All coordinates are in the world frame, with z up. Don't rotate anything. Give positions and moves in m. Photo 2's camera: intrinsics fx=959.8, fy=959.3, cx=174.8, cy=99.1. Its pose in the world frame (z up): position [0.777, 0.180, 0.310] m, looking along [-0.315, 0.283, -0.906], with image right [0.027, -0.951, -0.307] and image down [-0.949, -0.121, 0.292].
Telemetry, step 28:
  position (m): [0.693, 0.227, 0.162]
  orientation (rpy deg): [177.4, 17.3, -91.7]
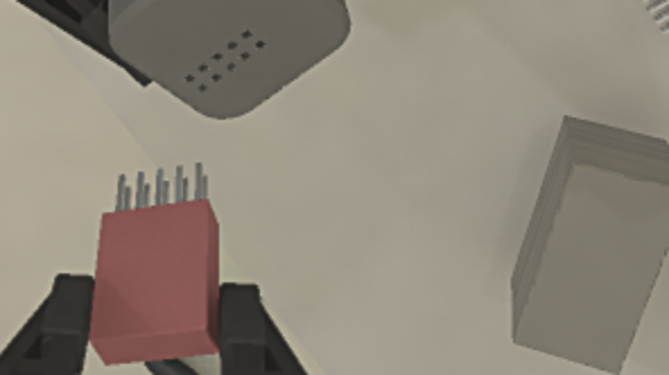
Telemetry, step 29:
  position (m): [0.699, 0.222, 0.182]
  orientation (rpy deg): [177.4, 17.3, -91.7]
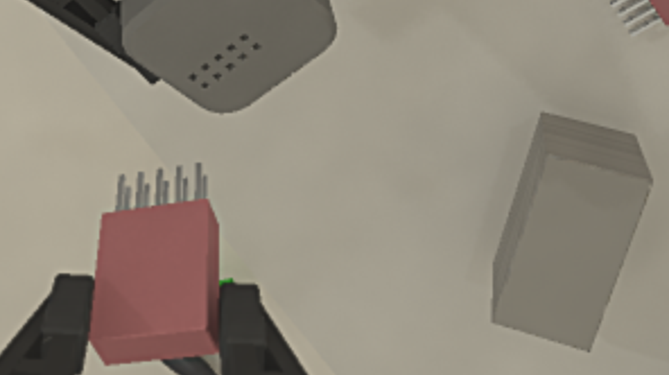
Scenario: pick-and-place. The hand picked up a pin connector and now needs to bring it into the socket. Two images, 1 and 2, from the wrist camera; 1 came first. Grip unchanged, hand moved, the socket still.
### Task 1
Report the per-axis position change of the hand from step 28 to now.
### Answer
[0.006, -0.005, 0.020]
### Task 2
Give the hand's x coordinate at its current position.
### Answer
0.699 m
